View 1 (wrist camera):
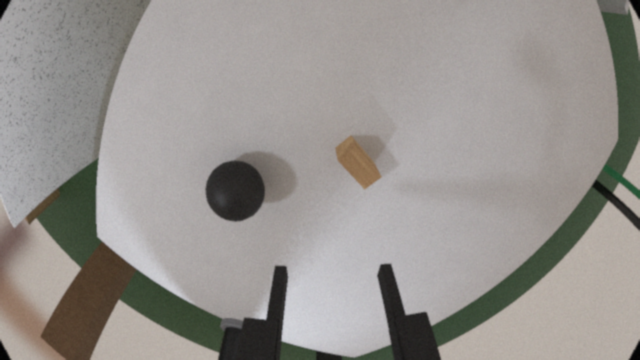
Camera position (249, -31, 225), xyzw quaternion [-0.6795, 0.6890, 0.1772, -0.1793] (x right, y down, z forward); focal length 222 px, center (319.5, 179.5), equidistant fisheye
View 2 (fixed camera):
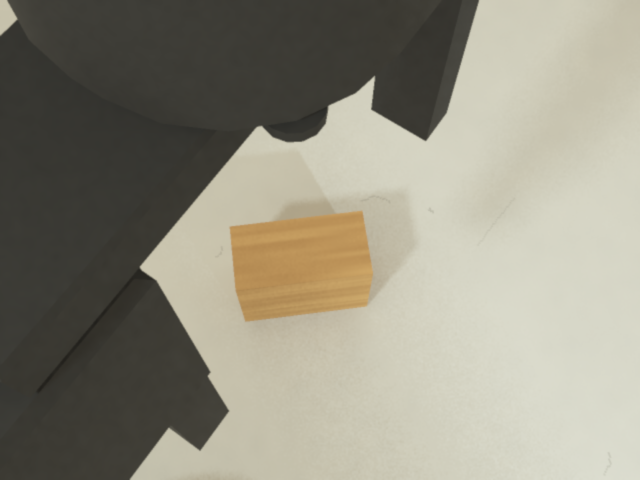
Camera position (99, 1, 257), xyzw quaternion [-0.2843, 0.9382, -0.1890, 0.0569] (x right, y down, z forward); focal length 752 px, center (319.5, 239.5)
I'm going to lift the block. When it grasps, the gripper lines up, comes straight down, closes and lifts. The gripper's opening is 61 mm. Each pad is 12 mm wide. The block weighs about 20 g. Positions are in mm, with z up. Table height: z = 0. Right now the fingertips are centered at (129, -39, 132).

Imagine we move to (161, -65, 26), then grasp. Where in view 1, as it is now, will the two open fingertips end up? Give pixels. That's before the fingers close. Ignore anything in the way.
(323, 159) and (383, 160)

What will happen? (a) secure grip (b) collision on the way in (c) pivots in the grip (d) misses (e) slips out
a

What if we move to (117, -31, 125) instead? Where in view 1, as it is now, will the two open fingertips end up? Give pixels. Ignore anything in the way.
(279, 271) and (362, 271)

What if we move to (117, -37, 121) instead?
(287, 267) and (369, 266)

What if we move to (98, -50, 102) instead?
(307, 264) and (377, 262)

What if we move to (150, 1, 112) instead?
(231, 225) and (317, 228)
